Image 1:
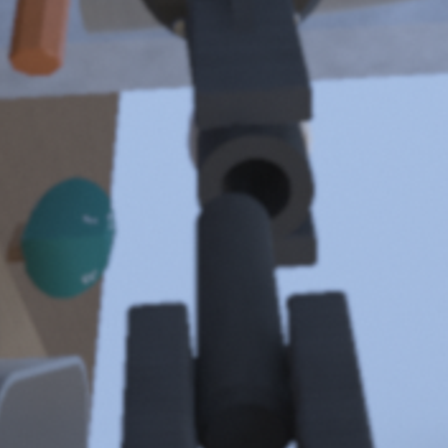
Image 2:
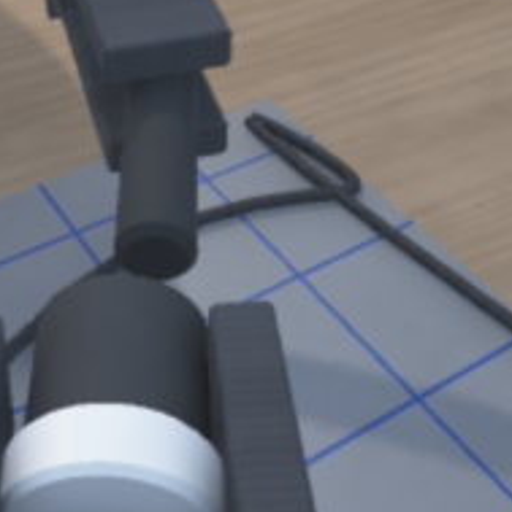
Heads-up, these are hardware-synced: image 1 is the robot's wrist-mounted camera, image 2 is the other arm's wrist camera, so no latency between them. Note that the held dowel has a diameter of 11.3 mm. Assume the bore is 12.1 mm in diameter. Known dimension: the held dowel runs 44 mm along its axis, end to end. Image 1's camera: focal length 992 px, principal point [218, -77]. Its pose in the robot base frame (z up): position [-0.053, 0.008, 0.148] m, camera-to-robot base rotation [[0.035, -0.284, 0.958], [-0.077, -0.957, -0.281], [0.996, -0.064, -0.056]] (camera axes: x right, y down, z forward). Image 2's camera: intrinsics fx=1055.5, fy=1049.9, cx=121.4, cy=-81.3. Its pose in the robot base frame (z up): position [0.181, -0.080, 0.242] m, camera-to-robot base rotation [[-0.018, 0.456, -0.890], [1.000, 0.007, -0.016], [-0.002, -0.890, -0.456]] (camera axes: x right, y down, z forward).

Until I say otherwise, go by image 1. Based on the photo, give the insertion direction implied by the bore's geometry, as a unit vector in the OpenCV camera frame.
[-0.02, -0.24, 0.97]
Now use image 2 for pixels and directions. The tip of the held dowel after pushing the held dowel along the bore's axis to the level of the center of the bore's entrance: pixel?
[151, 357]
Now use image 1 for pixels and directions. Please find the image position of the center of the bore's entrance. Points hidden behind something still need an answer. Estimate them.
[255, 190]
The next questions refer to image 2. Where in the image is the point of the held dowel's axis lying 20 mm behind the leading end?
[159, 153]
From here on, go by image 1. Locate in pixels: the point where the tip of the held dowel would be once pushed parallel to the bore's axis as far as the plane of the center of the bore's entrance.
[228, 174]
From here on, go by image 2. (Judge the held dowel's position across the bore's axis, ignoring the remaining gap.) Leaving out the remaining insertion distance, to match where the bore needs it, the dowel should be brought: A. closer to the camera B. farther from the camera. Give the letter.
A
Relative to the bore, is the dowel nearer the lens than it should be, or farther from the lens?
Farther
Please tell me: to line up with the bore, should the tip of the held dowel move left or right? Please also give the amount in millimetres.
3.5 mm left
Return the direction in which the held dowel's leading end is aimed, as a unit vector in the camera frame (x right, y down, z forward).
[-0.06, 0.51, -0.86]
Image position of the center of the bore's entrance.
[123, 332]
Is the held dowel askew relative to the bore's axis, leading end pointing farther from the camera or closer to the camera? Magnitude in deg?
0 degrees
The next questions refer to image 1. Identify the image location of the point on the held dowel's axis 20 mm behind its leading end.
[237, 303]
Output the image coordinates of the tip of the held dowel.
[231, 222]
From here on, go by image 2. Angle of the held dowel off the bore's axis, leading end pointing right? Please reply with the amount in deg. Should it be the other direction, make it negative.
0
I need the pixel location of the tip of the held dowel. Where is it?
[155, 259]
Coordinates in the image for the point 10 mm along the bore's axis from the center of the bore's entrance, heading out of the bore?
[127, 265]
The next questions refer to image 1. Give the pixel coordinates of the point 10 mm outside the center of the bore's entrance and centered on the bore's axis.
[259, 222]
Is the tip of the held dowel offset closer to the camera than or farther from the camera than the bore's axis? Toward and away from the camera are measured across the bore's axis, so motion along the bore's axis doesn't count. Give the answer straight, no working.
Closer
